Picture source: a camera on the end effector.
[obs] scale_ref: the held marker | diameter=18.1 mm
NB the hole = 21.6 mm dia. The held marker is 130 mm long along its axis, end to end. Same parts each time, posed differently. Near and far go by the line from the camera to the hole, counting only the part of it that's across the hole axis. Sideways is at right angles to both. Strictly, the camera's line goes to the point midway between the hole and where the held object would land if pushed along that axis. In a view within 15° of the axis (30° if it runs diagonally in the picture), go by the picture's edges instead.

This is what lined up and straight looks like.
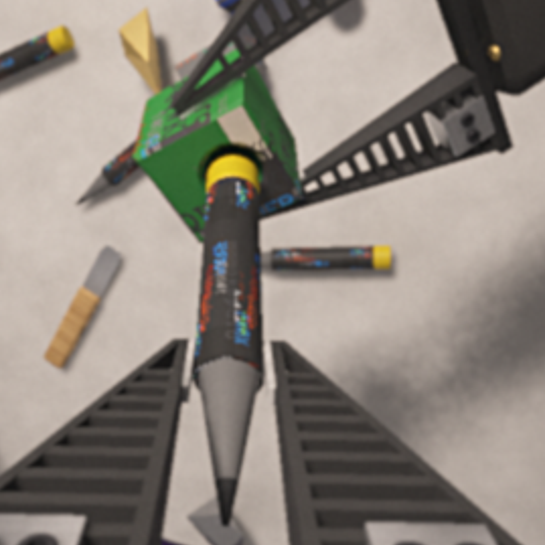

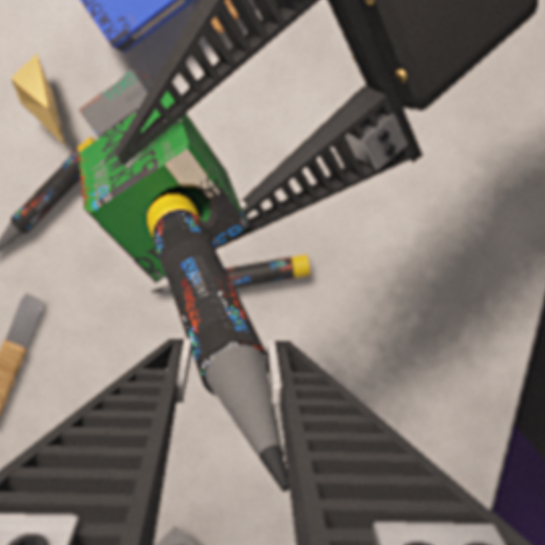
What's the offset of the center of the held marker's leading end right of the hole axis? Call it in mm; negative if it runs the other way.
-4.6

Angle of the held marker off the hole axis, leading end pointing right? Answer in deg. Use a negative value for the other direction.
-4.1

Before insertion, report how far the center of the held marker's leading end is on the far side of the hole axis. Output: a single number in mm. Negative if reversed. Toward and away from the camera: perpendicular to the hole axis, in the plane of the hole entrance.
-0.9

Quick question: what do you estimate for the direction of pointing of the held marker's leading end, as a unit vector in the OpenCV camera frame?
[-0.25, -0.54, 0.80]

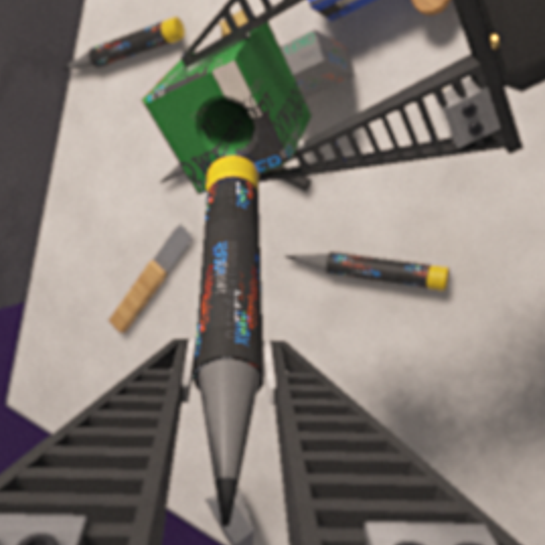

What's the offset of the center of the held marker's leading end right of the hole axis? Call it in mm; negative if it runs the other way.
11.6

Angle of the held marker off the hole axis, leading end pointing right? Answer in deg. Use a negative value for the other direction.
-15.2

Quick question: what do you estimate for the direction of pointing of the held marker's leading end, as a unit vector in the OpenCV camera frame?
[0.01, -0.71, 0.70]

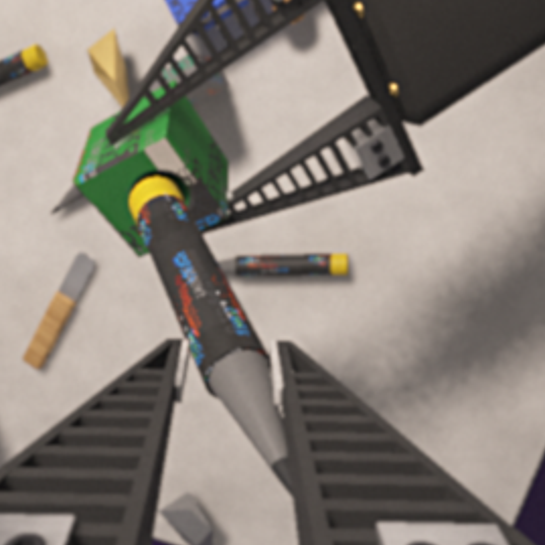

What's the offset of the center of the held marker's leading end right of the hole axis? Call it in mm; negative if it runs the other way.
-3.0

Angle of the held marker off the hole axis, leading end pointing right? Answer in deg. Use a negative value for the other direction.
-18.0

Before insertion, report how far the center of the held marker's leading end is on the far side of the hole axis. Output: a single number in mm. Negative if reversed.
-13.8

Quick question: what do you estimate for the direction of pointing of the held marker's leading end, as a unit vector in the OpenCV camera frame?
[-0.32, -0.61, 0.72]

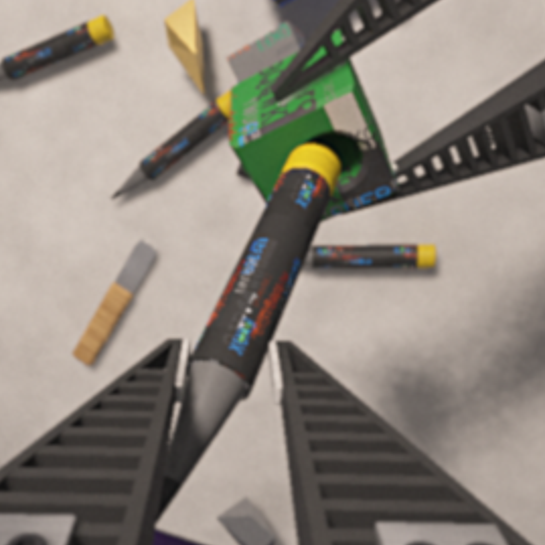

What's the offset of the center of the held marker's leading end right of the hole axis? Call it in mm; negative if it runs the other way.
-5.7

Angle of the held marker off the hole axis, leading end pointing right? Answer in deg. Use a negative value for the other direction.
20.6

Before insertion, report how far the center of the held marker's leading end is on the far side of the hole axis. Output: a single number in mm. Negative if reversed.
-2.3

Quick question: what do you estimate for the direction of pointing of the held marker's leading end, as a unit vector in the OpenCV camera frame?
[0.35, -0.73, 0.58]

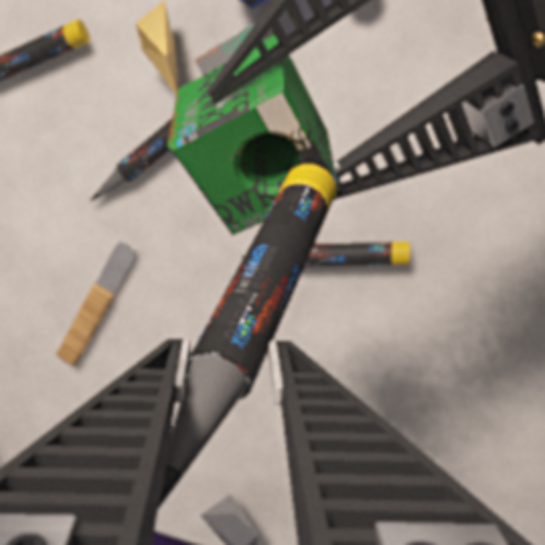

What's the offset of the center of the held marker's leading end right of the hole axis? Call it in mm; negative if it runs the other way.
13.7

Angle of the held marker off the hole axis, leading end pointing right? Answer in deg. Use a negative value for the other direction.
19.0

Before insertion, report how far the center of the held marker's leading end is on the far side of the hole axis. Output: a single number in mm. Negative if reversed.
7.6

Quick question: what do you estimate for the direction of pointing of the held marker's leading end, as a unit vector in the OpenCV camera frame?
[0.34, -0.66, 0.67]

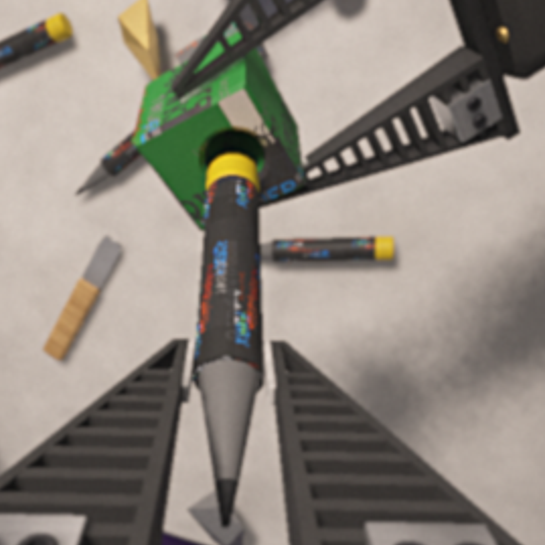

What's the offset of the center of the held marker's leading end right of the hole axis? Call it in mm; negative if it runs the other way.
-0.4

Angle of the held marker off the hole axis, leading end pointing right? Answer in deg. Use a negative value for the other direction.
0.0

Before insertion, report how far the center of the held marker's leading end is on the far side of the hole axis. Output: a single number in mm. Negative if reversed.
5.5

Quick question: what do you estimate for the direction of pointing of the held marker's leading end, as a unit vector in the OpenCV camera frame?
[0.01, -0.72, 0.70]
